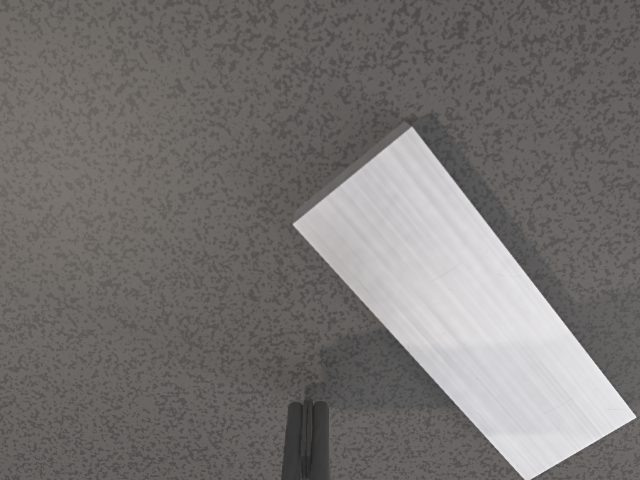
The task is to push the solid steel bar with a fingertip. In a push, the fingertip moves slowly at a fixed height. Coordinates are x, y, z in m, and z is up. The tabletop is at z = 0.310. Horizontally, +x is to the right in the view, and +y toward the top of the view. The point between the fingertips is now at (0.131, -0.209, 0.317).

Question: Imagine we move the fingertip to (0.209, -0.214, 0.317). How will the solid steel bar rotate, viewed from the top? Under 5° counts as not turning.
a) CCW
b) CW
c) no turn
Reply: a
